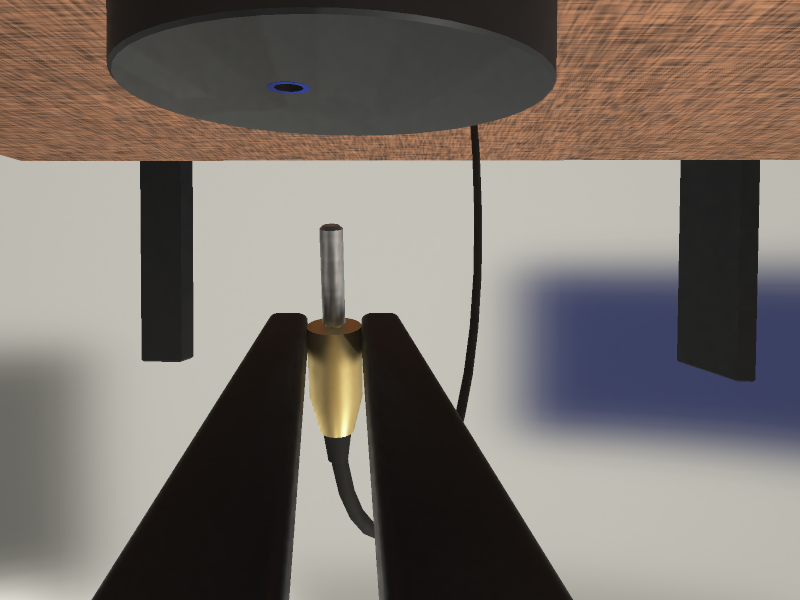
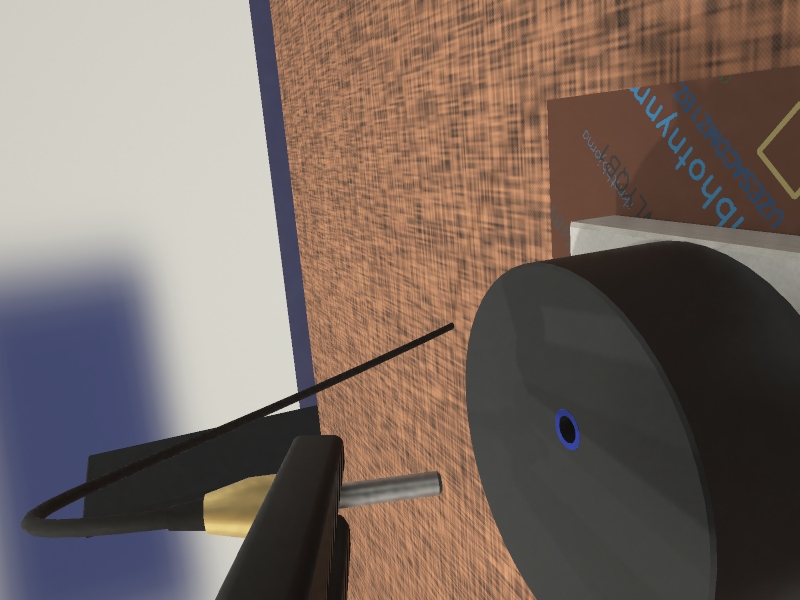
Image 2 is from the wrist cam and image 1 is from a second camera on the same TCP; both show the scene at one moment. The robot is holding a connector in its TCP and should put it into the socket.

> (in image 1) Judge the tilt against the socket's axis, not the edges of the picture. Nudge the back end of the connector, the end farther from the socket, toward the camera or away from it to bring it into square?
Toward the camera
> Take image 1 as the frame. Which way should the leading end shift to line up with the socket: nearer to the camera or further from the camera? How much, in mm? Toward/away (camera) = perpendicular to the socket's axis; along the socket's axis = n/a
nearer, 4.0 mm
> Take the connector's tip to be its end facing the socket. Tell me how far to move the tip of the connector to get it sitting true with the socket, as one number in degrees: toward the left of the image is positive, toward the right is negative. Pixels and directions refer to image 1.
-2°
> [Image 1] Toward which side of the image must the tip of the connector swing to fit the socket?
Right
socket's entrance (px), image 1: (288, 87)
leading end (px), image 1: (330, 225)
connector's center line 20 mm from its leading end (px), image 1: (334, 336)
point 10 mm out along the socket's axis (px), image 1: (288, 150)
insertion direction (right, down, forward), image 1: [0.00, -1.00, -0.03]
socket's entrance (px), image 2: (567, 429)
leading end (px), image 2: (440, 482)
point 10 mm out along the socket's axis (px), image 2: (516, 443)
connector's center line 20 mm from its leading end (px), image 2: (320, 498)
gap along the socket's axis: 21.7 mm
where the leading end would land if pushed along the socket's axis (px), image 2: (551, 451)
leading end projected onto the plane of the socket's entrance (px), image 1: (331, 95)
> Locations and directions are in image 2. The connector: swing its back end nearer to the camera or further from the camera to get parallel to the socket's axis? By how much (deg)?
nearer, 13°
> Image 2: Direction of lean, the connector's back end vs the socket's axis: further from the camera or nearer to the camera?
further
